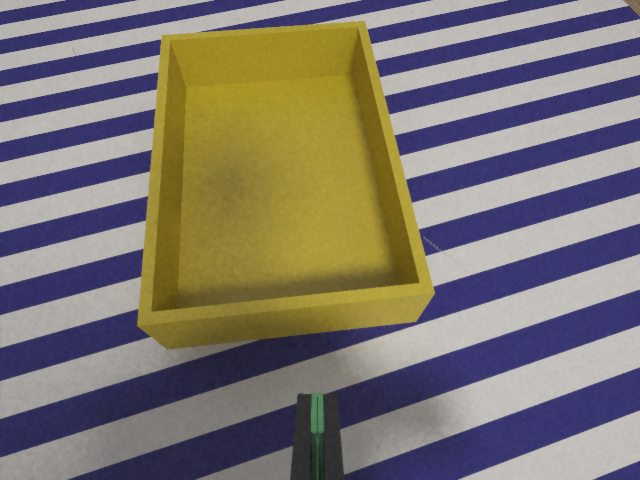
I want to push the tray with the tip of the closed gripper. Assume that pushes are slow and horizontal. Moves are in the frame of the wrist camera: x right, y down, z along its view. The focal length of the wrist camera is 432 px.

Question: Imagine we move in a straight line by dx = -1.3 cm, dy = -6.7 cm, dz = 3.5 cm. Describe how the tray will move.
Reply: It slides along with almost no turn.

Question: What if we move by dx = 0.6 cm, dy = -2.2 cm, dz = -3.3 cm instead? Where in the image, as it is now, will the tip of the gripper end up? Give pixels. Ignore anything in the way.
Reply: (344, 382)

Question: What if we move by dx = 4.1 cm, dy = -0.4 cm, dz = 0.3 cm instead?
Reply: (450, 401)
